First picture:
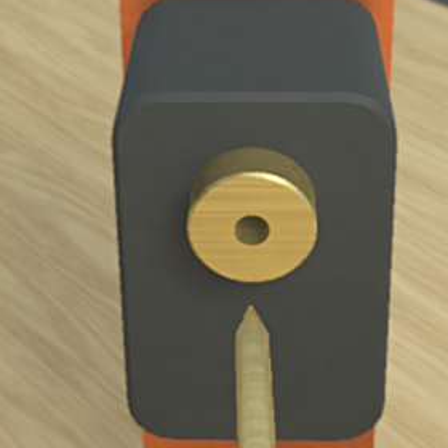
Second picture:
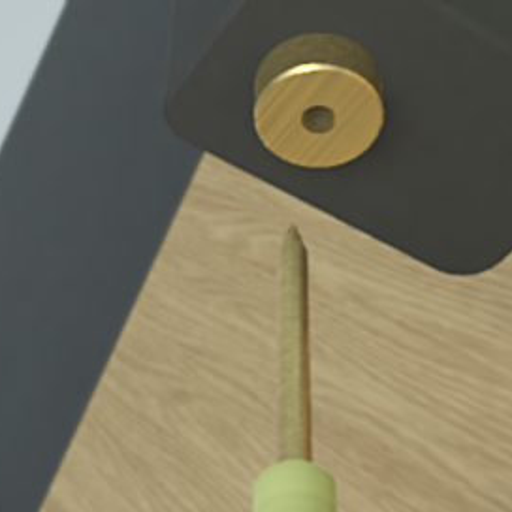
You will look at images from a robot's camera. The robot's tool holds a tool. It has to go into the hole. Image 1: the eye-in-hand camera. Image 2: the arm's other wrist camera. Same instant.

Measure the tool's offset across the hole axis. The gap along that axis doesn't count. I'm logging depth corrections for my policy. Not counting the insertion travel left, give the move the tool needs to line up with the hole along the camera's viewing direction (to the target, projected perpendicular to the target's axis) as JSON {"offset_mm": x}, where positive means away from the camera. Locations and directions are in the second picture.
{"offset_mm": 2.5}
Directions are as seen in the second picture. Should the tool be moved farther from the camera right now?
Yes
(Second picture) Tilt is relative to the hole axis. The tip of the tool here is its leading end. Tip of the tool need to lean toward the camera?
Yes
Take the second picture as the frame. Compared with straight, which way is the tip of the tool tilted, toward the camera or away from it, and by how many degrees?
Away from the camera, 2.4°
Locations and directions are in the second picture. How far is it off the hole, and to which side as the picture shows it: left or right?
3.4 mm to the left
